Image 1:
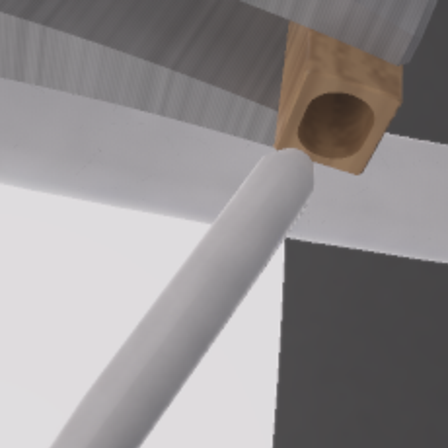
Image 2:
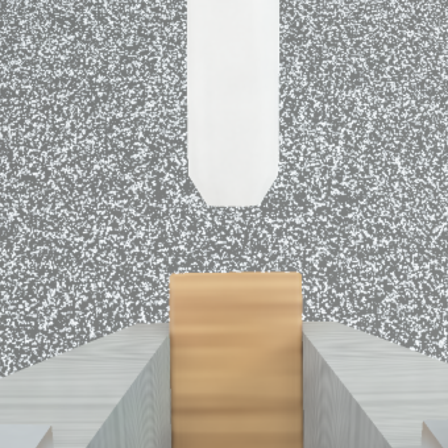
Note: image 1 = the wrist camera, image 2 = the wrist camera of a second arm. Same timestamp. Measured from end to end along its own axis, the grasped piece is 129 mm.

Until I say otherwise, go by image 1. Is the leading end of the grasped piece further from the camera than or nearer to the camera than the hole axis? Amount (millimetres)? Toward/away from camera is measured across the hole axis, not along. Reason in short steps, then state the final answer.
Image 1: leading end at (294, 168), hole at (335, 126)
Image 2: leading end at (233, 203), hole at (235, 277)
Let g be the gap along the axis, d the offset away from image 1's camera, and s the offset to the right in image 1
s ≈ -4.8 mm
In image 1 it looks 6.0 mm out along the axis: 0.73 g + 0.68 d + 0.02 s = 6.0
In image 2 it looks -0.2 mm across the axis (right is positive): 0.97 d - 0.22 s = -0.2
Solving: g = 9.6 mm, d = -1.3 mm
So: 1.3 mm nearer
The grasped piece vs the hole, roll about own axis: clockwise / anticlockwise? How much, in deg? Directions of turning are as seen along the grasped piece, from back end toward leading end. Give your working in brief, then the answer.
Across its leading end, its midline runs from (279, 158) to (310, 177)
Matched to the hole, that would run from (279, 158) to (310, 177)
So it's rolled about 0°
So: 0°
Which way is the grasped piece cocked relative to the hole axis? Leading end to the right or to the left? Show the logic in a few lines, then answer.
Leading end at (294, 168)
30 mm back along its center line: (178, 331)
If it were straight, that would be at (266, 370)
The difference has a component of 92.0 px to the left
At about 8.8 px/mm, that's 92.0 / 8.8 = 10.5 mm
Its back end leans asin(10.5 / 30) = 20° that way, so its leading end points to the right
So: right
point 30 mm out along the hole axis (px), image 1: (316, 312)
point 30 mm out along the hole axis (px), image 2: (233, 79)
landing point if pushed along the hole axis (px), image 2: (234, 273)
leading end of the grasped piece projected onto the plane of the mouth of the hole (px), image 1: (300, 115)
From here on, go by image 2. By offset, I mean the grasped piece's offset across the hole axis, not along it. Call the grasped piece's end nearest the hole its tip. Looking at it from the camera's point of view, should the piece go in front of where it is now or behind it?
behind
